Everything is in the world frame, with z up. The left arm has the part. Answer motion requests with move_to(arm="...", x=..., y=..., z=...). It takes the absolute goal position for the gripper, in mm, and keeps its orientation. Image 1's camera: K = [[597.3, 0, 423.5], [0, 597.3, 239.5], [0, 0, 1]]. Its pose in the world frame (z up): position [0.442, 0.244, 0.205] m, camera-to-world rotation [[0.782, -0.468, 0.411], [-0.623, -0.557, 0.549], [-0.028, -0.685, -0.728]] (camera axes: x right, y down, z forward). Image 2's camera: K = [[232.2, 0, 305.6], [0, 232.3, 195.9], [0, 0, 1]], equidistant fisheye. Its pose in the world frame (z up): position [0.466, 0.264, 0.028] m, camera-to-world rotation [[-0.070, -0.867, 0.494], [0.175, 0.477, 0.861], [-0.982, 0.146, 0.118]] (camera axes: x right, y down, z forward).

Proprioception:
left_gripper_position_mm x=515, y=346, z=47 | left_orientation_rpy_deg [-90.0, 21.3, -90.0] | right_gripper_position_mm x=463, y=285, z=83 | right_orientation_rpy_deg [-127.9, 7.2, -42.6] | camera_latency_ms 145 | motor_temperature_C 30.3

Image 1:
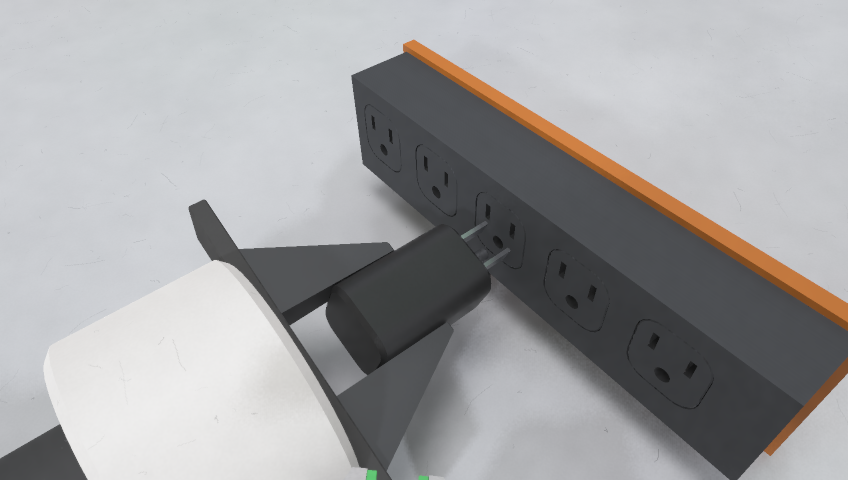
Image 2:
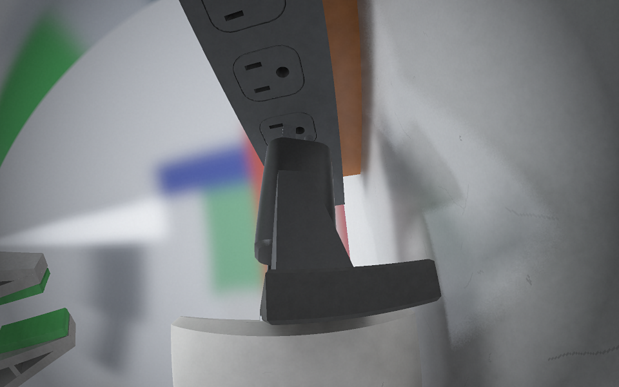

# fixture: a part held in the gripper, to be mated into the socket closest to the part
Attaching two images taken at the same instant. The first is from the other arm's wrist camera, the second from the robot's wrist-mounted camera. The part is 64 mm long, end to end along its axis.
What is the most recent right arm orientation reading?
[-127.9, 7.2, -42.6]
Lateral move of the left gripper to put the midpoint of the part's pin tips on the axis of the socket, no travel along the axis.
move_to(arm="left", x=515, y=346, z=52)
